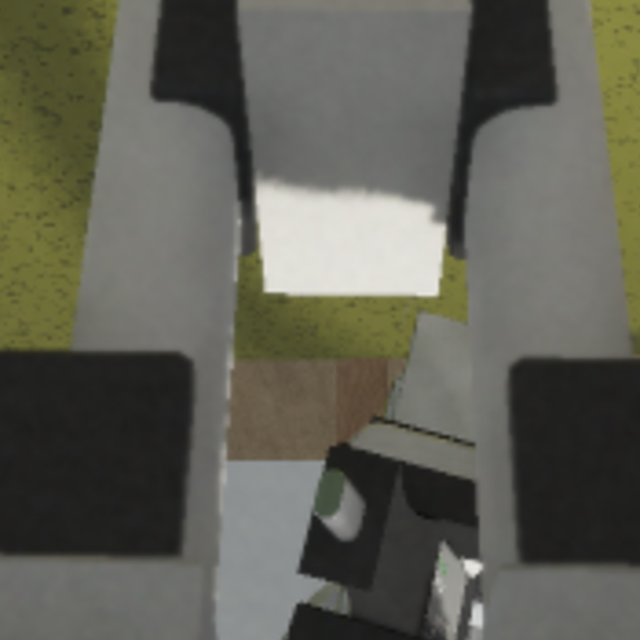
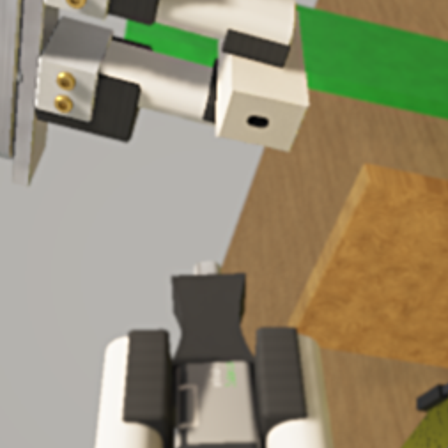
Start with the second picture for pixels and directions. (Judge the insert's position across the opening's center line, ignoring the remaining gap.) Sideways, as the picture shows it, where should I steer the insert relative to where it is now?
Further right
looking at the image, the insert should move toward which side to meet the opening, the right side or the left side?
the right side
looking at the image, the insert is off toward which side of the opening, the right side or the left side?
the left side
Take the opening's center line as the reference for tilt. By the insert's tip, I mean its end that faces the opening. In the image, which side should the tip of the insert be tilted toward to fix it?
Right
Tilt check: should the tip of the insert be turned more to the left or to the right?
right
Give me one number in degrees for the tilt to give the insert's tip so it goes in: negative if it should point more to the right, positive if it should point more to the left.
-3.4°
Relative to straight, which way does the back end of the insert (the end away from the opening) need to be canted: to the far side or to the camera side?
Far side
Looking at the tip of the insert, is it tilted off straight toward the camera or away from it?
Away
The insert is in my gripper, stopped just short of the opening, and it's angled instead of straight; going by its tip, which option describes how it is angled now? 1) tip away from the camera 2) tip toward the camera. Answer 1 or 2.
1
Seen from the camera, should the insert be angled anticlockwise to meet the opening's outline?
No
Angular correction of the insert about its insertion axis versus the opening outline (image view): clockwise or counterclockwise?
clockwise
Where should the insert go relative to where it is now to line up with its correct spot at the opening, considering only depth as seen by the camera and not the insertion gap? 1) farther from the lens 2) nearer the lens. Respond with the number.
1
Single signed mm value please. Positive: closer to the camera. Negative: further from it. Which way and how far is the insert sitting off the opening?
1
